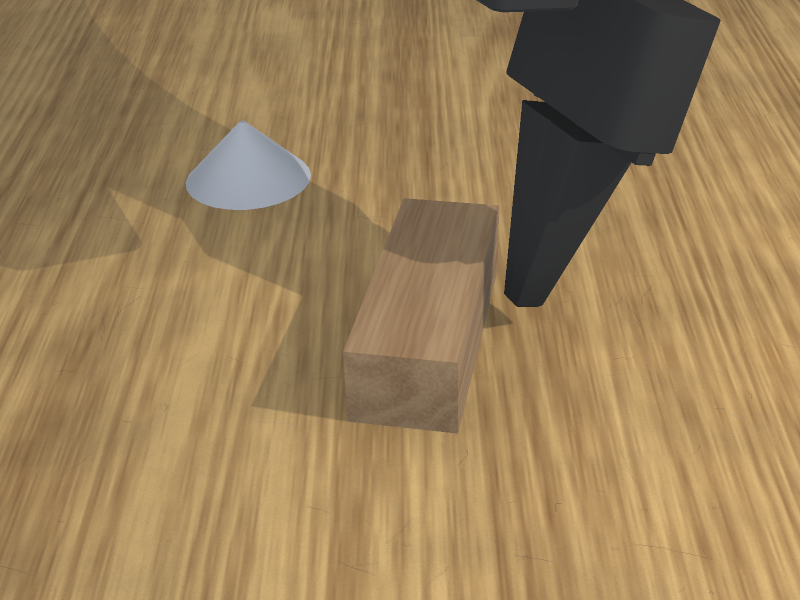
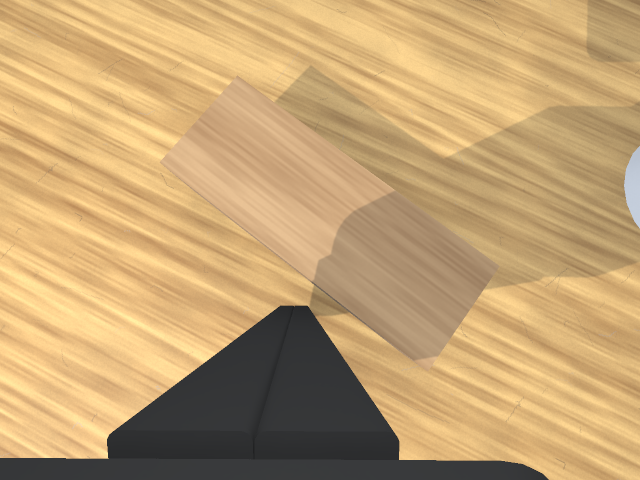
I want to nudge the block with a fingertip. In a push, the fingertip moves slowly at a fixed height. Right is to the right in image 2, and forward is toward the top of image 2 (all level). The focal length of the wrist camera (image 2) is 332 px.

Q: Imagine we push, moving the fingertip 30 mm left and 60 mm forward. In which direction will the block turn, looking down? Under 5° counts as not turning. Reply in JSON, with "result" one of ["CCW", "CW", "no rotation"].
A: {"result": "CW"}
